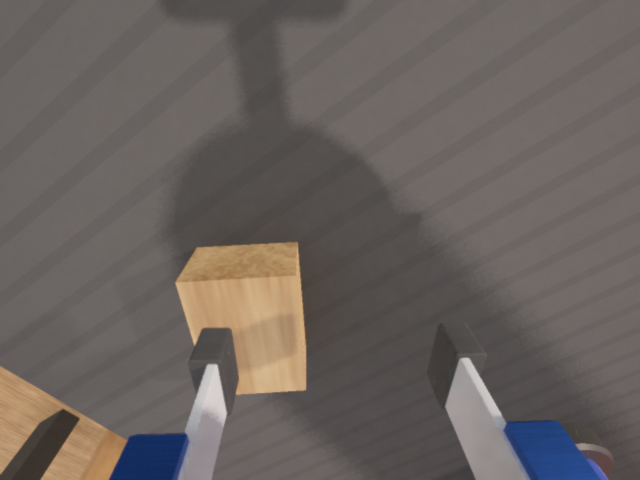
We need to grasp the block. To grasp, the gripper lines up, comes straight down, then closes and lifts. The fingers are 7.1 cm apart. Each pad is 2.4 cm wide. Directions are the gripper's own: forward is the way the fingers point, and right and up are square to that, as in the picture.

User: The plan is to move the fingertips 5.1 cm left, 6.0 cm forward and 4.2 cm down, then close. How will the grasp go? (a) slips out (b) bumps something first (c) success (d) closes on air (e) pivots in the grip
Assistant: b
